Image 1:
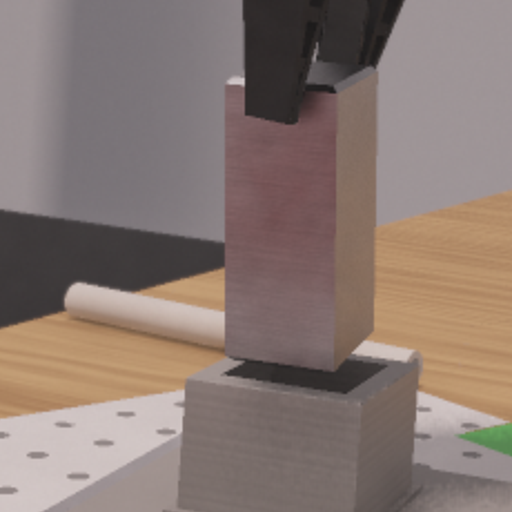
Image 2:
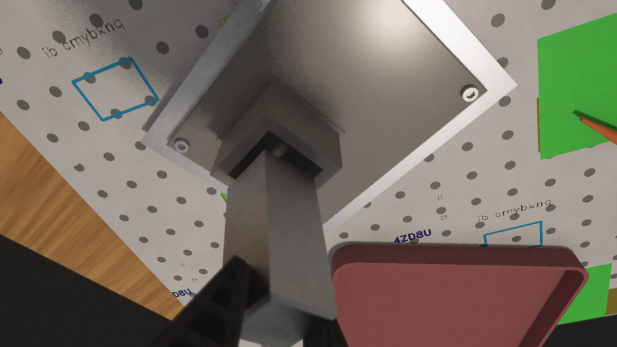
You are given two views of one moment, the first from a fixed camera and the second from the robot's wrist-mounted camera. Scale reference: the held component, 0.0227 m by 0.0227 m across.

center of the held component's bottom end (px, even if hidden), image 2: (270, 180)
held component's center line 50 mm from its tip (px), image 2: (277, 304)
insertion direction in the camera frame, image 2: [0.01, -0.59, 0.80]
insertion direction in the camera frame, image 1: [-0.07, 1.00, 0.02]
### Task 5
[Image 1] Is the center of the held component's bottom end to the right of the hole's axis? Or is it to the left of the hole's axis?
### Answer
left
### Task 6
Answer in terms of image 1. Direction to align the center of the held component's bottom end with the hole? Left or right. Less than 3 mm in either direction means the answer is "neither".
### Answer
neither
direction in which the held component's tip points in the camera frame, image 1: [-0.02, 0.99, 0.17]
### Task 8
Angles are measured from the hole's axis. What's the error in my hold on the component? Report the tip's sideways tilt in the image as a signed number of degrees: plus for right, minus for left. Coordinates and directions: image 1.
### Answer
3°
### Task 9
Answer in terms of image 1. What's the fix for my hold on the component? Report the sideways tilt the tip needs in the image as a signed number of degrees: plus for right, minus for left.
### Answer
-3°
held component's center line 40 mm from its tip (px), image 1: (302, 154)
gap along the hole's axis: 3.9 mm
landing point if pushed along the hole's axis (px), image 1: (299, 368)
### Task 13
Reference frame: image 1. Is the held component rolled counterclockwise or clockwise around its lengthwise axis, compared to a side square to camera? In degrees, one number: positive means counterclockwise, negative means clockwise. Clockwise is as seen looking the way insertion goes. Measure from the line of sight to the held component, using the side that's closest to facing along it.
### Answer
-22
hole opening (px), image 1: (307, 369)
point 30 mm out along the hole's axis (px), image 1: (317, 219)
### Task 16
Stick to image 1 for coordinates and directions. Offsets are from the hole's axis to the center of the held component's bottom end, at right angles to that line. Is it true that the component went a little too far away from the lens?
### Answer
Yes
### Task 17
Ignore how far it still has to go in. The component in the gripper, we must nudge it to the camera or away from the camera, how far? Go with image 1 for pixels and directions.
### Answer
To the camera, 1.0 mm.
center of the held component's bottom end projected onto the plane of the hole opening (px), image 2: (271, 174)
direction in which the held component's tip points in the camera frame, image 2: [-0.11, -0.67, 0.73]
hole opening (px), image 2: (275, 172)
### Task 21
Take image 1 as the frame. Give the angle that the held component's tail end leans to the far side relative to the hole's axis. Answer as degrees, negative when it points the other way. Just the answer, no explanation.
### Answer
-8
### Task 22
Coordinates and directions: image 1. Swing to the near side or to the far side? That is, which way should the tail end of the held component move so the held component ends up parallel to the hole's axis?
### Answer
far side
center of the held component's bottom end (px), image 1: (301, 348)
